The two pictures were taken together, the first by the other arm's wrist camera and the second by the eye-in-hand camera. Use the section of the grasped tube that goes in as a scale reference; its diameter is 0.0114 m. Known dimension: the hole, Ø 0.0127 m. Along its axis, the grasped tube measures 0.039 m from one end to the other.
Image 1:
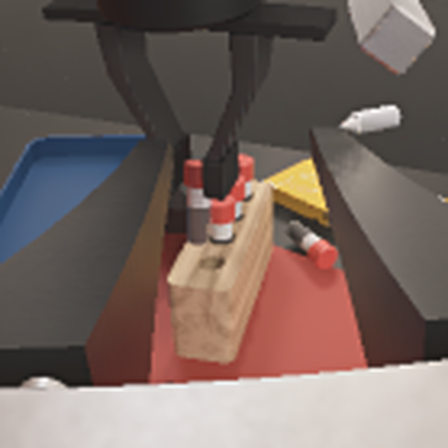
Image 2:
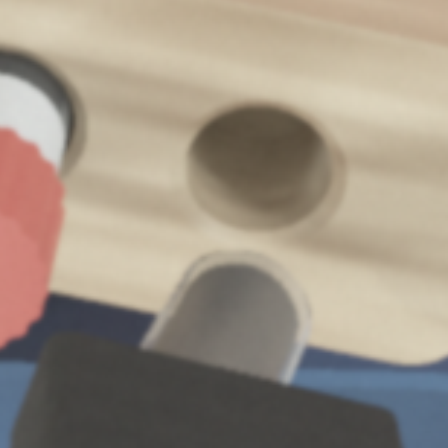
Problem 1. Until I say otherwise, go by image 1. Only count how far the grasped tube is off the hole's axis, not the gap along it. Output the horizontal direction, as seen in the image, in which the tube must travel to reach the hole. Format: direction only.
right
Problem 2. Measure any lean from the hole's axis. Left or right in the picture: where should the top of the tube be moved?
Left
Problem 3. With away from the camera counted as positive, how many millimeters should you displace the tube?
-1.0 mm
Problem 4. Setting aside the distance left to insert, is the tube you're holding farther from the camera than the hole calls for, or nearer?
Farther
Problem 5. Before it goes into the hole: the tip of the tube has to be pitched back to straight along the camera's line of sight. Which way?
Away from the lens
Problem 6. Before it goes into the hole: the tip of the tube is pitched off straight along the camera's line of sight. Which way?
Toward the lens
